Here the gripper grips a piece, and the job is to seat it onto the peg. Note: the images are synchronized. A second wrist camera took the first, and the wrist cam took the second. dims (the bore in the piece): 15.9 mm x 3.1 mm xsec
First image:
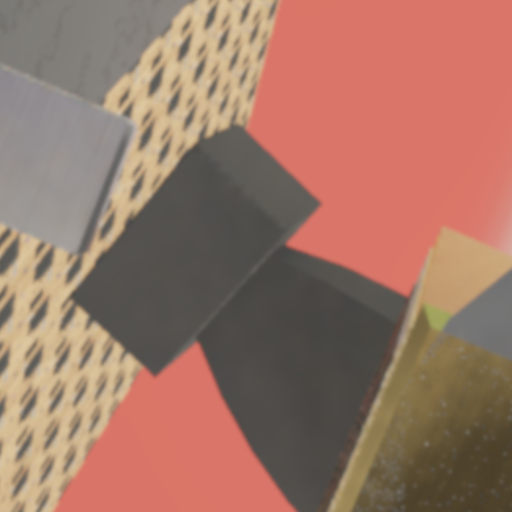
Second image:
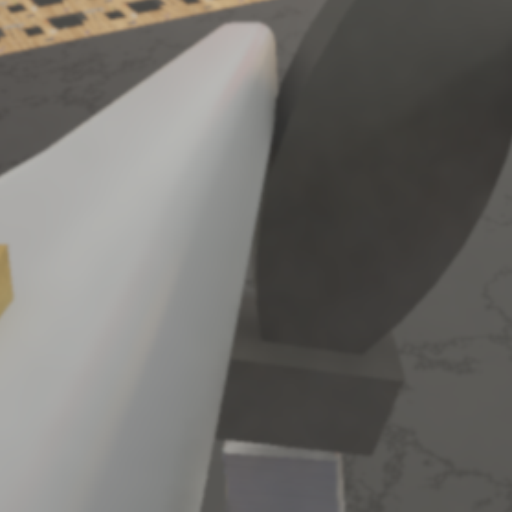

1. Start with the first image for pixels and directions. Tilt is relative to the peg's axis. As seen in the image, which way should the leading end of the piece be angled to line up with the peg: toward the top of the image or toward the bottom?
bottom
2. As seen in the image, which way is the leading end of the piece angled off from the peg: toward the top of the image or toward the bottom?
top
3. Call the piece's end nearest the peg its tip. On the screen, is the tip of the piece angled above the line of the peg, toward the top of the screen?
Yes
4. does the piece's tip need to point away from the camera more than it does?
yes
